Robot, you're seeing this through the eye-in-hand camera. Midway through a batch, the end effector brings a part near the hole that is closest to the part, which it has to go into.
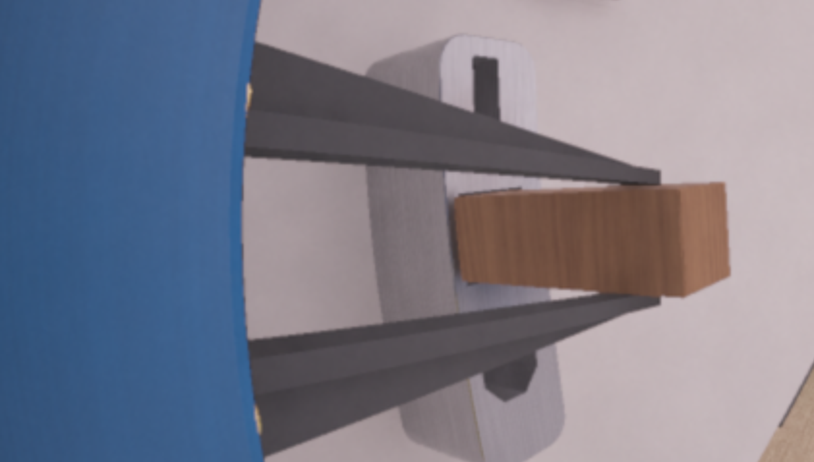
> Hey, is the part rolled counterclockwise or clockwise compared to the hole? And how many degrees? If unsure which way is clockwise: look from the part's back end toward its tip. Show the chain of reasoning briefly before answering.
Across its tip, its midline runs from (483, 195) to (490, 271)
Matched to the hole, that would run from (483, 195) to (490, 271)
So it's rolled about 0°
Answer: 0°
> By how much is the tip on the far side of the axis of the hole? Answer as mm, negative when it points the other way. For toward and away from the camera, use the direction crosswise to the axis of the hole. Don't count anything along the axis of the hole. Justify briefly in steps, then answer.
Tip at (486, 233), hole at (495, 234)
Gap along the axis ≈ 1.5 mm
Pushed straight in, it lands at (483, 233)
Its miss has a component of 11.9 px closer to the camera
Scale that way ≈ 2.19 px/mm
Offset = 11.9 / 2.19 = 5.4 mm
Answer: -5.4
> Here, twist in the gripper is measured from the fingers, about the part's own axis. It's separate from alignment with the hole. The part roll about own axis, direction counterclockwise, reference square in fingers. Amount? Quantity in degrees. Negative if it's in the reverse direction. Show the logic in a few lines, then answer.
Across its tip, its midline runs from (483, 195) to (490, 271)
Square in the fingers, that would run from (486, 195) to (486, 272)
So it's rolled about 7° counterclockwise
Answer: 7
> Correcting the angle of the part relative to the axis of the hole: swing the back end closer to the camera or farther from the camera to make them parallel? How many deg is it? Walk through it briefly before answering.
If it were straight, the part would be seen about 42° from end-on
It's seen about 42° from end-on
Its back end leans 42 - 42 = 0°
Answer: 0°
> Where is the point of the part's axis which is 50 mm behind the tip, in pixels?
(609, 235)
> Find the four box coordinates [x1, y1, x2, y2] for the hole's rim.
[458, 186, 528, 286]
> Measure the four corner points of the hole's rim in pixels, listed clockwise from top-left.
(458, 193), (521, 186), (528, 270), (467, 286)
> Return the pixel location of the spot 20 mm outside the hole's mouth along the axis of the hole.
(538, 234)
